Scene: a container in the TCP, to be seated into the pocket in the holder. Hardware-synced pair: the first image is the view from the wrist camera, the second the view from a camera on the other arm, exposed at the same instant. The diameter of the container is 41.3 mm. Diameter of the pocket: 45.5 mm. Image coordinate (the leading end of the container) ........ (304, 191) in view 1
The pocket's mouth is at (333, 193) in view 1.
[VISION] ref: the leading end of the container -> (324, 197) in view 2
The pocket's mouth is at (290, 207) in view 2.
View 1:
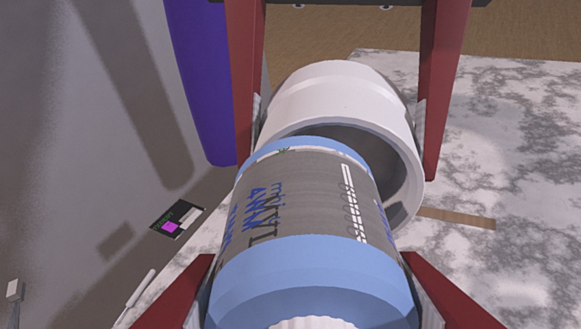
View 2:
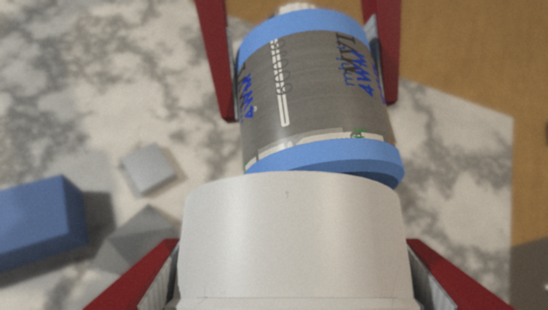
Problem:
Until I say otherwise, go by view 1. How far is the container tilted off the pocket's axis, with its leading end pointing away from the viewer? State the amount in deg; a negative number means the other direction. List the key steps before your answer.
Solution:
Leading end at (304, 191)
30 mm back along its center line: (308, 275)
If it were straight, that would be at (293, 277)
The difference has a component of 1.8 px toward the viewer
At about 2.67 px/mm, that's 1.8 / 2.67 = 0.7 mm
Its back end leans asin(0.7 / 30) = 1° that way, so its leading end points away from the viewer
=> 1

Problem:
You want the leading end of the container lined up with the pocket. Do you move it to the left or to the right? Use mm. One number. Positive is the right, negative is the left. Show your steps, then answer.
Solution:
Leading end at (304, 191), pocket at (333, 193)
Gap along the axis ≈ 2.3 mm
Pushed straight in, it lands at (304, 187)
Its miss has a component of 28.9 px to the left
Scale that way ≈ 3.28 px/mm
Offset = 28.9 / 3.28 = 8.8 mm
=> 8.8

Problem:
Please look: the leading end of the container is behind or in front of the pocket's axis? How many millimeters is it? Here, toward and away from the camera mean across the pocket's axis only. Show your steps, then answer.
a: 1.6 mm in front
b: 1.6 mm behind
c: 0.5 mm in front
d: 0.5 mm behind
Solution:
View 1: leading end at (304, 191), pocket at (333, 193)
View 2: leading end at (324, 197), pocket at (290, 207)
Let g be the gap along the axis, d the offset away from view 1's camera, and s the offset to the right in view 1
s ≈ -8.8 mm
In view 1 it looks -0.2 mm out along the axis: 0.65 g + 0.76 d + 0.05 s = -0.2
In view 2 it looks 2.6 mm out along the axis: 0.97 g - 0.26 d = 2.6
Solving: g = 2.2 mm, d = -1.6 mm
=> a

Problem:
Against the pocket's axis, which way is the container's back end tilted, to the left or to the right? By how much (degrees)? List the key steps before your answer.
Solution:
Leading end at (304, 191)
30 mm back along its center line: (308, 275)
If it were straight, that would be at (293, 277)
The difference has a component of 14.9 px to the right
At about 4.37 px/mm, that's 14.9 / 4.37 = 3.4 mm
Its back end leans asin(3.4 / 30) = 7° that way, so its leading end points to the left
=> right, 7°
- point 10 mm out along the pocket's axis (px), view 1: (332, 216)
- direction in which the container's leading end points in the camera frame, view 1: [-0.01, -0.58, 0.82]
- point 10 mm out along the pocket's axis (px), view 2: (290, 172)
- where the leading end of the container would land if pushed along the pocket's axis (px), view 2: (325, 205)
